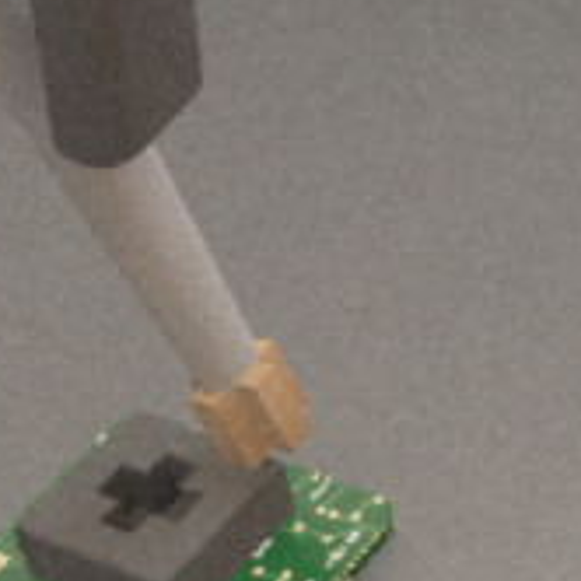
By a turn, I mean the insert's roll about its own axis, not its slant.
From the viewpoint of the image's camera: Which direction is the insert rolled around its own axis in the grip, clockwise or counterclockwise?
clockwise
